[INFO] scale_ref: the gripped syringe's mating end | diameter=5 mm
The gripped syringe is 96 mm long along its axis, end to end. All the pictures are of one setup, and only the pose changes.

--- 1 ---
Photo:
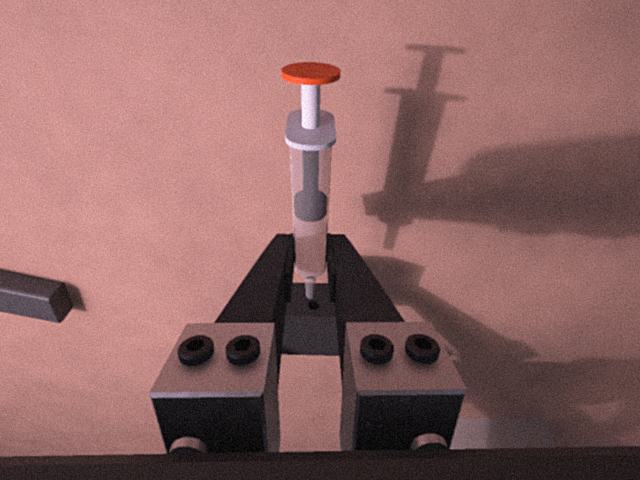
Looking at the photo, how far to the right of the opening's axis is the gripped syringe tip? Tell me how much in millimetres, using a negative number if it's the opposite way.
-1.7
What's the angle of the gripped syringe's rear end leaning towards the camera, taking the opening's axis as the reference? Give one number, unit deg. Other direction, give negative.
0
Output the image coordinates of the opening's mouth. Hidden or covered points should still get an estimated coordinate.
(314, 304)
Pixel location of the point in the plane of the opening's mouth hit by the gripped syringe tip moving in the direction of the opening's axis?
(310, 308)
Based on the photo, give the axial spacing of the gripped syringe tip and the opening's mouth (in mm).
10.5

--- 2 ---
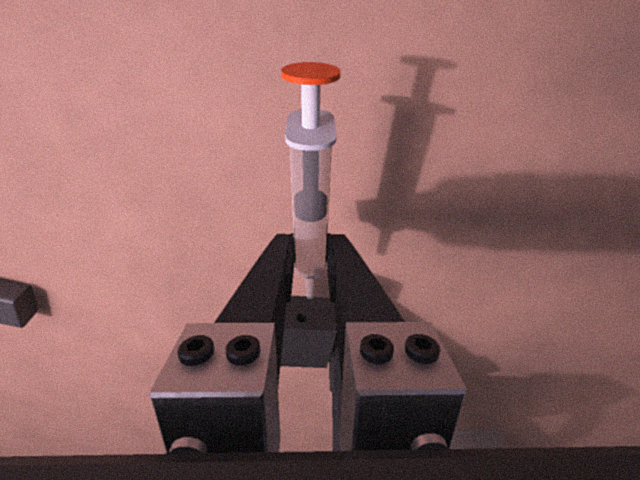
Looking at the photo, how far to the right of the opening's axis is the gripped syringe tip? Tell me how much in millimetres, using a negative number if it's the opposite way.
2.3
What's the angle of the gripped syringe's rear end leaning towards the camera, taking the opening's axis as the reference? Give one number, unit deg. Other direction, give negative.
3
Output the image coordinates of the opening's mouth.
(302, 317)
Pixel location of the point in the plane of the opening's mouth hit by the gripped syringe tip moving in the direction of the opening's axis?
(306, 320)
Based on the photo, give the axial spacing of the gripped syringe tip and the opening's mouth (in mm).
20.0

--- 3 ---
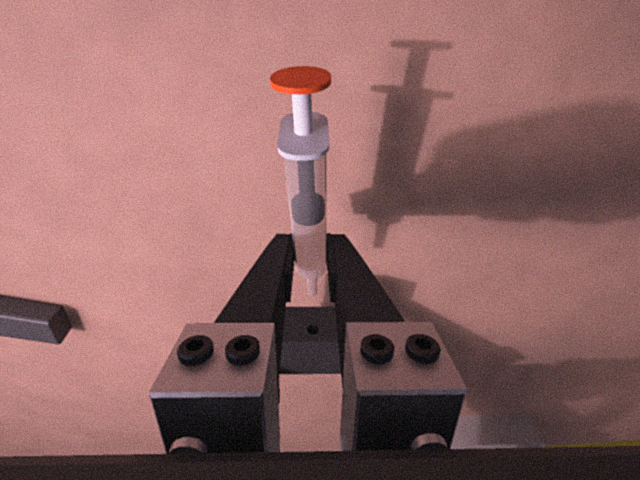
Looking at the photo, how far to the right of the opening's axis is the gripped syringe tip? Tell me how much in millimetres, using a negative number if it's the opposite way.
-0.3
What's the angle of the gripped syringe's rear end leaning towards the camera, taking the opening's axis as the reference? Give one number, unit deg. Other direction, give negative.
2
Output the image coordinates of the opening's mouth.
(312, 329)
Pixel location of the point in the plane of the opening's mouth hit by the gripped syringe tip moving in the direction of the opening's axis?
(312, 322)
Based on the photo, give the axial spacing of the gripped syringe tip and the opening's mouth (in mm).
25.1

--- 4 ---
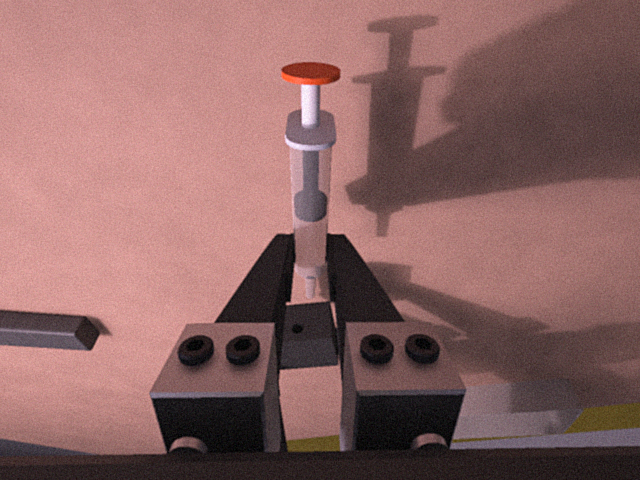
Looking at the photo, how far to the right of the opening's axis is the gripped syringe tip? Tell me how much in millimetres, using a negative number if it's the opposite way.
11.3
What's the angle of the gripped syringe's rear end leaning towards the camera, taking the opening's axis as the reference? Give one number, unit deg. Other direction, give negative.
-3
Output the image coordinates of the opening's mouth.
(297, 328)
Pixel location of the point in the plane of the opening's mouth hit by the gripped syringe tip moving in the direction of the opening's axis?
(317, 318)
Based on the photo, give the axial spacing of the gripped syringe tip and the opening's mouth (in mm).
23.1
